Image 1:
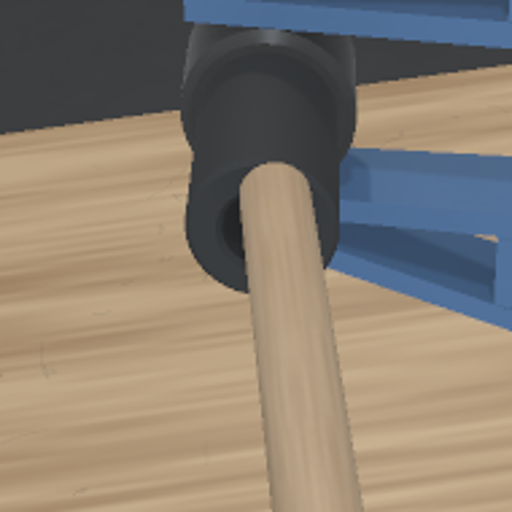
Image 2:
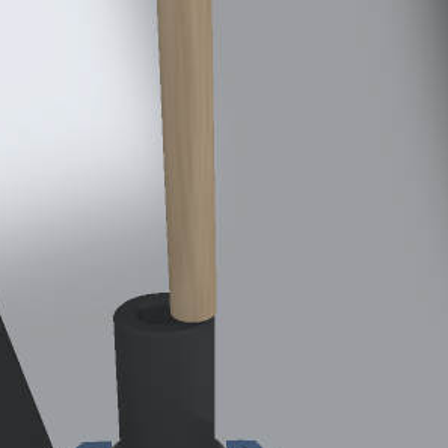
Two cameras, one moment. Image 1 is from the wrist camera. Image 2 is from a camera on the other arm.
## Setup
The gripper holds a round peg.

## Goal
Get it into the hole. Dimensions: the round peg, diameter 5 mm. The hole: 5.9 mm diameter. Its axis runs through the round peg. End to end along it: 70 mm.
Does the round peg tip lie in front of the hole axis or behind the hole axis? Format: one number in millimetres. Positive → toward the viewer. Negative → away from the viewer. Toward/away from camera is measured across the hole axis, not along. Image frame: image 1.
3.3

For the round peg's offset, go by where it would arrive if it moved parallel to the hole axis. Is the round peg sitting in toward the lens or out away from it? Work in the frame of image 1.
in

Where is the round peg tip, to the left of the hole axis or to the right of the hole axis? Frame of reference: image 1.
Right

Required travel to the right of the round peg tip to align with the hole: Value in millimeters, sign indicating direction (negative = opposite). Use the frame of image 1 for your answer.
-0.8

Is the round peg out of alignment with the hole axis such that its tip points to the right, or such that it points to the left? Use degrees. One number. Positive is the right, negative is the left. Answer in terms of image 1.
-5

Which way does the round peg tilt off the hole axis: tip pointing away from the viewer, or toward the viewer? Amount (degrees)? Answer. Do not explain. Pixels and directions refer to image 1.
Toward, 1 deg

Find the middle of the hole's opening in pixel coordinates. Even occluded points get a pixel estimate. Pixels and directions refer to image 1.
(262, 231)

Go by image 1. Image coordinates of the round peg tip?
(274, 195)

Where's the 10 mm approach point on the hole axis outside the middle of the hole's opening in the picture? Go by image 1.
(258, 306)

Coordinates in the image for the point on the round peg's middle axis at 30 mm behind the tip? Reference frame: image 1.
(310, 457)

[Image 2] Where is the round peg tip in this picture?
(193, 310)

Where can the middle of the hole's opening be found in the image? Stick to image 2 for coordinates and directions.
(164, 311)

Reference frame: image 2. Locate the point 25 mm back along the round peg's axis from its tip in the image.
(186, 78)

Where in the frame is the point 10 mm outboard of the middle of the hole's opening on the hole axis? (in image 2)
(161, 223)

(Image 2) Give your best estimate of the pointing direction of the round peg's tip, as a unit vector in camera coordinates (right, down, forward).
[0.03, 0.80, 0.60]

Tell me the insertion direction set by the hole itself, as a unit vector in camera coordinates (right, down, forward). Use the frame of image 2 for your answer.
[0.01, 0.85, 0.53]

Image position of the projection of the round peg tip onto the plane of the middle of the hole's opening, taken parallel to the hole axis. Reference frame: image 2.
(193, 315)

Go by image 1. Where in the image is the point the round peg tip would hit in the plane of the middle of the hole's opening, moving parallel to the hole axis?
(275, 191)
